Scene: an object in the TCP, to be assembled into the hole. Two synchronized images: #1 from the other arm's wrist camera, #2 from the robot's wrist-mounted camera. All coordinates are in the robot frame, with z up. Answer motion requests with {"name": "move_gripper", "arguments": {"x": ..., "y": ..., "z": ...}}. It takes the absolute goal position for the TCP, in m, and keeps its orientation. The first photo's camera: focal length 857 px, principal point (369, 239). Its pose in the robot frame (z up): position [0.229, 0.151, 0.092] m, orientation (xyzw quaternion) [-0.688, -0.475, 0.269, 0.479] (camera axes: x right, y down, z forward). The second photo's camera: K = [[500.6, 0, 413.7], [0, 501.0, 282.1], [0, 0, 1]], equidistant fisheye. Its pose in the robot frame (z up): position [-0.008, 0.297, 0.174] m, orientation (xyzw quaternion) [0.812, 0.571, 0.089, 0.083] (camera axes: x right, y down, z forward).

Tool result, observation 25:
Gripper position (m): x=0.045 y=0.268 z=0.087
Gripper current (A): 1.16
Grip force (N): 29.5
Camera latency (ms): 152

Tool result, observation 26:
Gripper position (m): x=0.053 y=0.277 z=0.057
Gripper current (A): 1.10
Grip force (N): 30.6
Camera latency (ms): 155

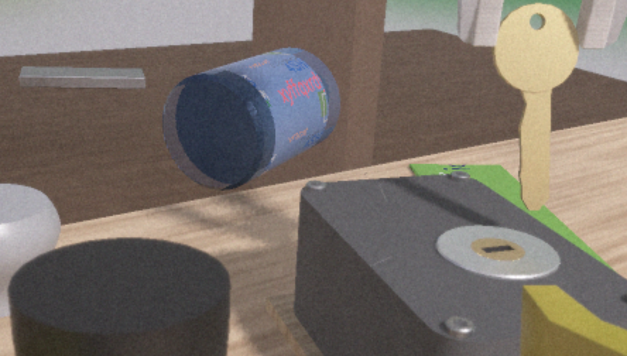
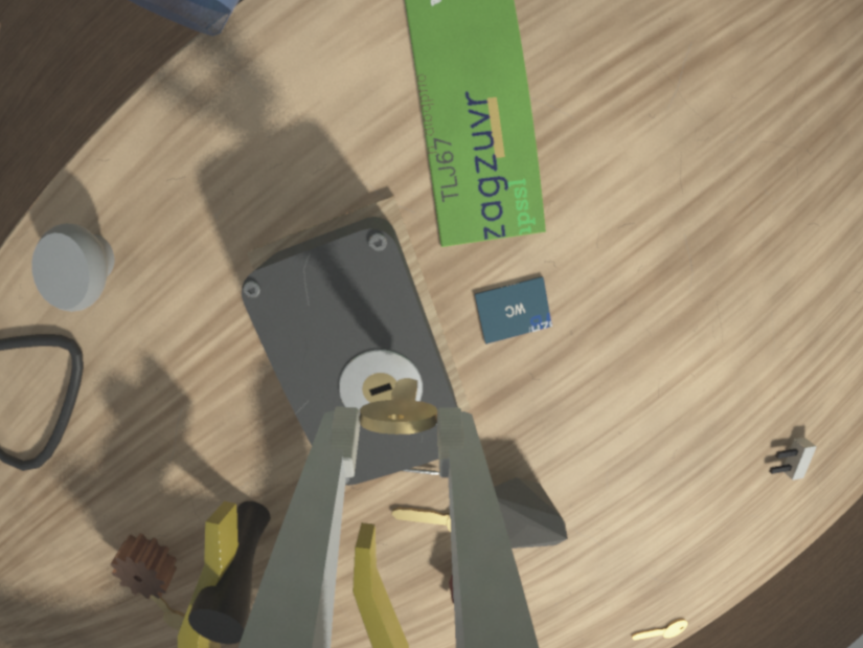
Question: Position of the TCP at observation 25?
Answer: x=0.045 y=0.268 z=0.087
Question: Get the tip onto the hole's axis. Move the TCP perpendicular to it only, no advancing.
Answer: {"name": "move_gripper", "arguments": {"x": 0.056, "y": 0.266, "z": 0.057}}
